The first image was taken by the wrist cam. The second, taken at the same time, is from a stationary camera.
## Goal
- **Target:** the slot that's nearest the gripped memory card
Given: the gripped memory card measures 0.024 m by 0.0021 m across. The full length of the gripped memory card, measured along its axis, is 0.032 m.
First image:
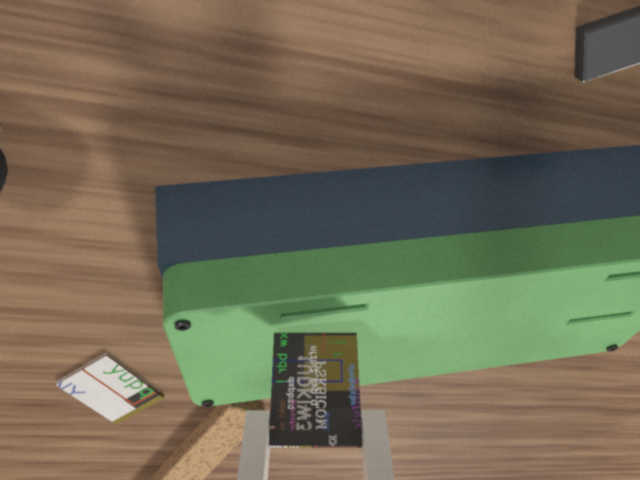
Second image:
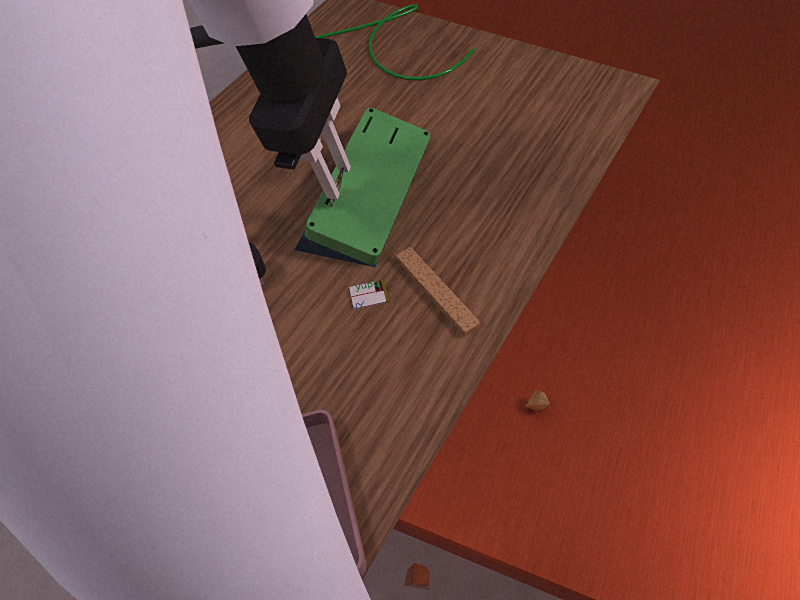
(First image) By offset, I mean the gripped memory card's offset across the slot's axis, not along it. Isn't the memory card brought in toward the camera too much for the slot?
No

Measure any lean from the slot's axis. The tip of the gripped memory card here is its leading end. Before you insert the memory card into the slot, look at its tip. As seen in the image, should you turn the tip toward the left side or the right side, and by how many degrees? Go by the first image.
The left side, 9 degrees

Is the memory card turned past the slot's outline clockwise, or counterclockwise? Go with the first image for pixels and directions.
counterclockwise

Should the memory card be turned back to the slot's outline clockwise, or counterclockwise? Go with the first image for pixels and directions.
clockwise

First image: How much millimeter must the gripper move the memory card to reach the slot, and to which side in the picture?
4 mm to the right

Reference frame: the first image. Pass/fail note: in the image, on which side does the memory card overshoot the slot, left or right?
Left
